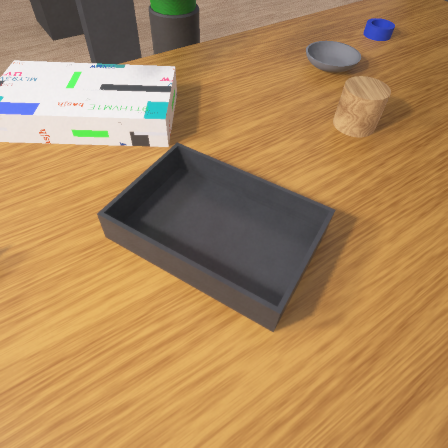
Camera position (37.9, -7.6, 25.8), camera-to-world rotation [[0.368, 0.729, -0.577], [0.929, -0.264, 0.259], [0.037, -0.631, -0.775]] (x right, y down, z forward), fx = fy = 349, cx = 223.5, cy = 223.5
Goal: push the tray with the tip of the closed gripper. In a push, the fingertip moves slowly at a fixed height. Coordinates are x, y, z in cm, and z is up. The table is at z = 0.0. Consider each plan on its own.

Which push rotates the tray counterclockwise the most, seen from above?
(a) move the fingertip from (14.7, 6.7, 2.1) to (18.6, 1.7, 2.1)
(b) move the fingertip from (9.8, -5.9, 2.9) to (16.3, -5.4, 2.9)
(b)

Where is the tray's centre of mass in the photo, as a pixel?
(218, 228)

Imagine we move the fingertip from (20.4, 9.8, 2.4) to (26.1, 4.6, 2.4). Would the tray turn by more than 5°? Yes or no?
Yes

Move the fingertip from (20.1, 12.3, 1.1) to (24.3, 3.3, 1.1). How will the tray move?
It slides, and turns clockwise by about 25° (seen from above).

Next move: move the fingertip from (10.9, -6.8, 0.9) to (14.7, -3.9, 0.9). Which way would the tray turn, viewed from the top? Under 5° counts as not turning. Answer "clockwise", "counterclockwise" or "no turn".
no turn
